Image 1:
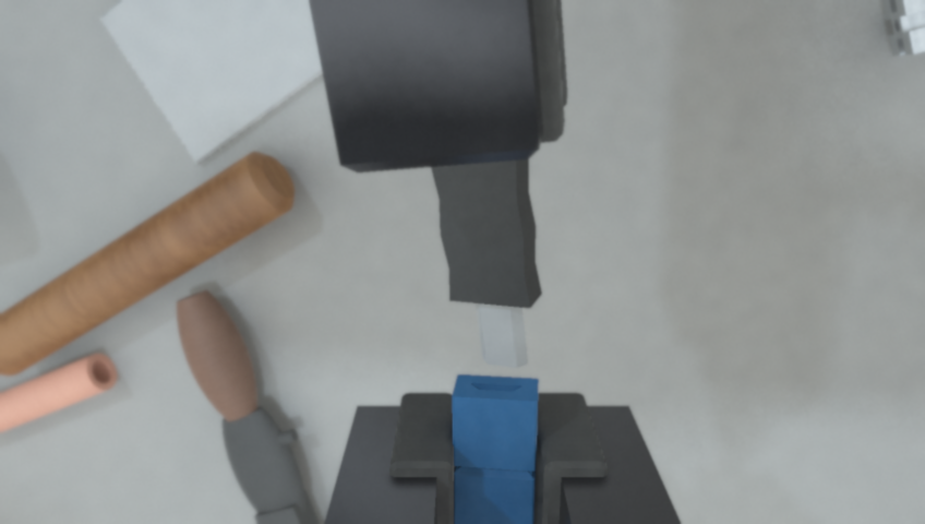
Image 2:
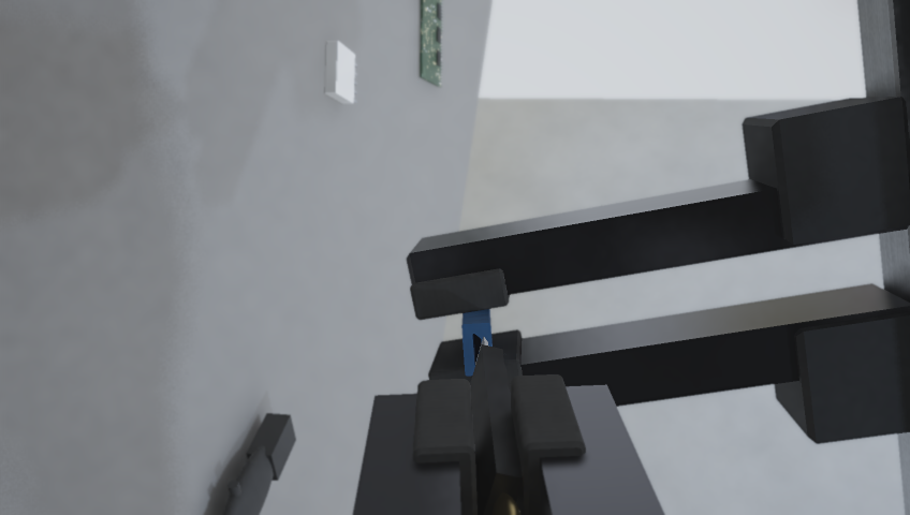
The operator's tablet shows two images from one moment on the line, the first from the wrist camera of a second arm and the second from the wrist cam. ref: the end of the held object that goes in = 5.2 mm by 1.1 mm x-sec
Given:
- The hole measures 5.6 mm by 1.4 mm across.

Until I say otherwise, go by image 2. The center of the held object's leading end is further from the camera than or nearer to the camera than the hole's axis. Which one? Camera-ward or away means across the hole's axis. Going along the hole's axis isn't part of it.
nearer
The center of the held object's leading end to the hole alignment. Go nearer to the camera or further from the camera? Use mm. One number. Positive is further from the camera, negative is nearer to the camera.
0.9
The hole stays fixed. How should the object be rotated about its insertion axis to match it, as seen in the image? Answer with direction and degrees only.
counterclockwise 19 degrees
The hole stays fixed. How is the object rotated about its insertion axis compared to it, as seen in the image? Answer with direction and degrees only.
clockwise 19 degrees
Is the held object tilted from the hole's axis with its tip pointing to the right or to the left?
left
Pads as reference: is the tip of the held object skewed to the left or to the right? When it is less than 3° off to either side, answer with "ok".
ok
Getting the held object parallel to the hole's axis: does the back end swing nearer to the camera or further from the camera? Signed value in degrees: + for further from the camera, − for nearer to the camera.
-6
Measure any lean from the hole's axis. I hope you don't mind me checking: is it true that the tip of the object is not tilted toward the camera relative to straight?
No
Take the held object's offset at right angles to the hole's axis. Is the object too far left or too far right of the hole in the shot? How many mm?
Right, 0.7 mm
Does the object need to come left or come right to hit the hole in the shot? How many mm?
Left, 0.7 mm
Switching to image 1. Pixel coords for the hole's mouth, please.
(496, 387)
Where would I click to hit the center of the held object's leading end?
(503, 363)
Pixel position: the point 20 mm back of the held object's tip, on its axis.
(481, 181)
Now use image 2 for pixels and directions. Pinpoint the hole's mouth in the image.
(477, 349)
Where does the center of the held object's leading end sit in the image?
(482, 351)
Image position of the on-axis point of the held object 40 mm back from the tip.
(500, 504)
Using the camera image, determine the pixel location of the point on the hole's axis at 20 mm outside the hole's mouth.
(477, 395)
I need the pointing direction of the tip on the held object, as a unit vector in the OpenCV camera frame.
[-0.01, -0.30, 0.95]
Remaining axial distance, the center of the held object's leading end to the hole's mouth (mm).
3.4 mm
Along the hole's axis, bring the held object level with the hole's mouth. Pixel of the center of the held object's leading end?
(482, 344)
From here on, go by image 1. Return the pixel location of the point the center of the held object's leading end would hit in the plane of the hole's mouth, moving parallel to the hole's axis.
(503, 391)
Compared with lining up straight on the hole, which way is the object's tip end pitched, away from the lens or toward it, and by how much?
Away from the lens, 2°
